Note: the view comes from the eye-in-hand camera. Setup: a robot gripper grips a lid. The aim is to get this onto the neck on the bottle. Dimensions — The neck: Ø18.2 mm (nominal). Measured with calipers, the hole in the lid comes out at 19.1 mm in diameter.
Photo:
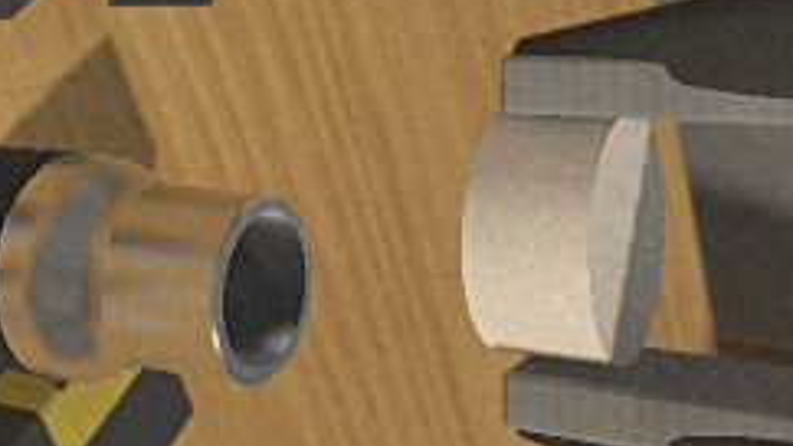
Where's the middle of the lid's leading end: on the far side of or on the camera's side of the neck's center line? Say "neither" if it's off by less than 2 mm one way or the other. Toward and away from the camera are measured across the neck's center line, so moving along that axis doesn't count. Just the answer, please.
far side

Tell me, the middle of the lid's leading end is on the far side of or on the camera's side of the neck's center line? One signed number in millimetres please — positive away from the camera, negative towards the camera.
10.1

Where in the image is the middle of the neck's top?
(266, 289)

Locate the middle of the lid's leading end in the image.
(508, 226)

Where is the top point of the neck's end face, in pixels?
(276, 194)

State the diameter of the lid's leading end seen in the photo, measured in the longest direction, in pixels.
244

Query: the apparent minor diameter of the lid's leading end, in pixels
91

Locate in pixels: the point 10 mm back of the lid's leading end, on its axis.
(610, 235)

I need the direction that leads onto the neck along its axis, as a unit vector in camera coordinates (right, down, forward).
[-0.86, 0.01, 0.52]

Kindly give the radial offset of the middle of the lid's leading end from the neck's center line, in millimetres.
13.1
